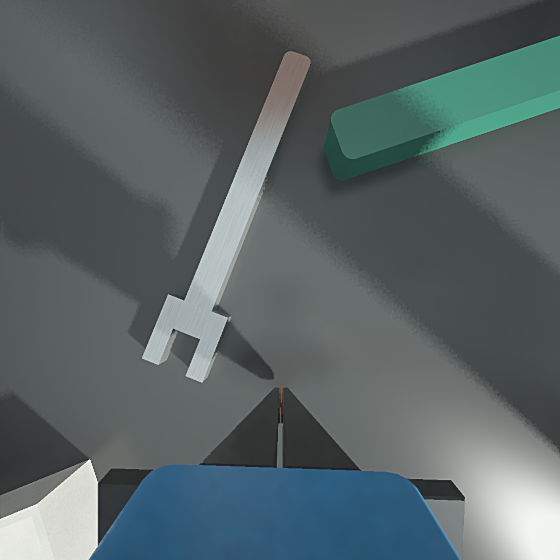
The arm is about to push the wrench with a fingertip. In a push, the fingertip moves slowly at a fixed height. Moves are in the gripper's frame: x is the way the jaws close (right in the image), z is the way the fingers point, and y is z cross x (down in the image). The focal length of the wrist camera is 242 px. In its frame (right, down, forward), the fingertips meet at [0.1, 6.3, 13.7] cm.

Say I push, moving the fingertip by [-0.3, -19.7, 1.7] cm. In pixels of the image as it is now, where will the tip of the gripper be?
[284, 60]

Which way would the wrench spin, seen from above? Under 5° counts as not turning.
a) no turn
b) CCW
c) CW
b

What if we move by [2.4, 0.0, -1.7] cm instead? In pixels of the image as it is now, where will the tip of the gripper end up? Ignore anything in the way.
[330, 408]
